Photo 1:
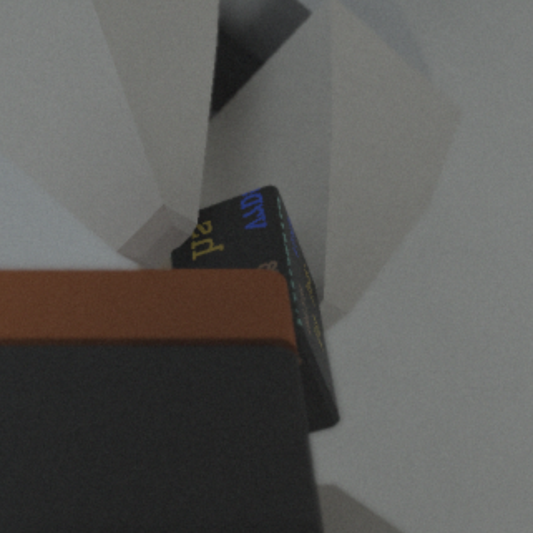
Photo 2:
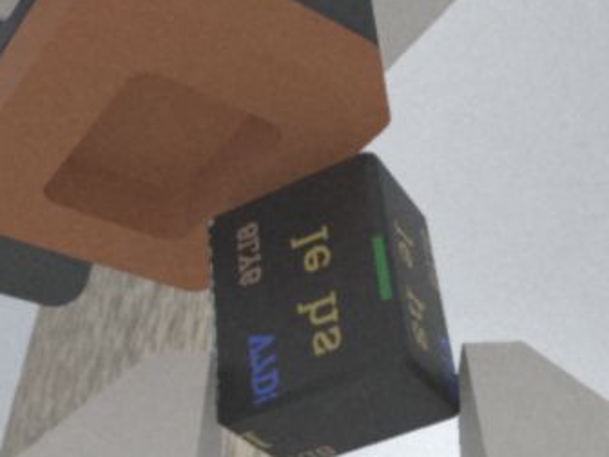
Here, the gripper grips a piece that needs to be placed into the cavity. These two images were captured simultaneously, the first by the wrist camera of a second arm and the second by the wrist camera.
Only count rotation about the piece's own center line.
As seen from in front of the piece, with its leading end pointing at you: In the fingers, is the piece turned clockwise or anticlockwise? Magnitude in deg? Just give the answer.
Clockwise, 27 degrees
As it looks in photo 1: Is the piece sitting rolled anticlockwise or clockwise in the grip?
Clockwise
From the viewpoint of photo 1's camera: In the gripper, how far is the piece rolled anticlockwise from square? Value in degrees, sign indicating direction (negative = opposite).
-27
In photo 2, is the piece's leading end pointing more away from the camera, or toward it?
Away
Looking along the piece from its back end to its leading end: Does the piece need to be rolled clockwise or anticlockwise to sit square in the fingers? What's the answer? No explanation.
Clockwise
